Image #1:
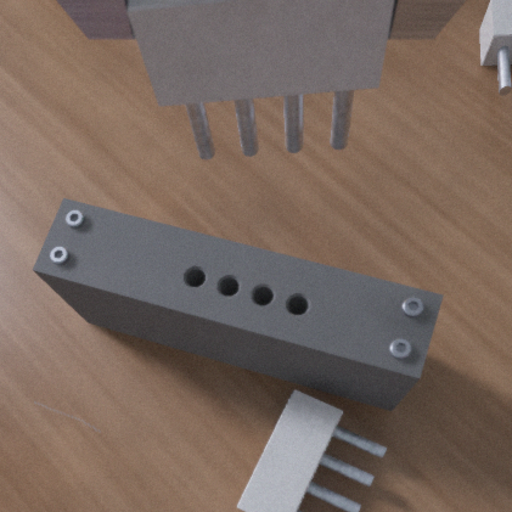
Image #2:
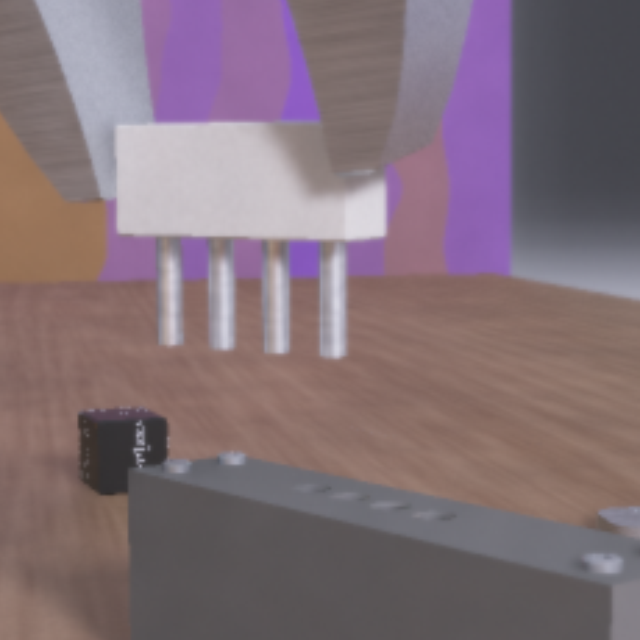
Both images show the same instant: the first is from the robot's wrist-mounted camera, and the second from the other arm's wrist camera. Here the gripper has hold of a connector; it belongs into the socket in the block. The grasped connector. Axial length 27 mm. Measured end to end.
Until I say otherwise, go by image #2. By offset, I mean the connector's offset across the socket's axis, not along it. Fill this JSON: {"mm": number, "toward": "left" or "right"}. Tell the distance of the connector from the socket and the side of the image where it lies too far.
{"mm": 14.9, "toward": "left"}

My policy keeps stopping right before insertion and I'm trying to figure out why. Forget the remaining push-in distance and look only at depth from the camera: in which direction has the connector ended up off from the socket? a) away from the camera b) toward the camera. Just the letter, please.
b

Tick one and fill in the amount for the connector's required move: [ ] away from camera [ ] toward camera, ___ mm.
Away from camera, 10.2 mm

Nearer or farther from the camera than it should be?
nearer
